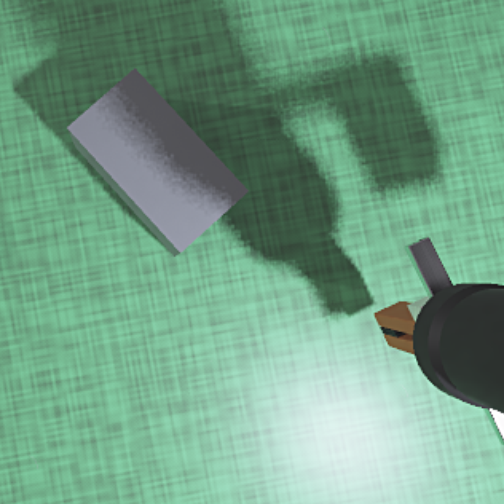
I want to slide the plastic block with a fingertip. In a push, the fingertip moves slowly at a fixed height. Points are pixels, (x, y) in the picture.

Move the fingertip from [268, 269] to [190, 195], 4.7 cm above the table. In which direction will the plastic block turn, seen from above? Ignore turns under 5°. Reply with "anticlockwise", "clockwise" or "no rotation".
no rotation
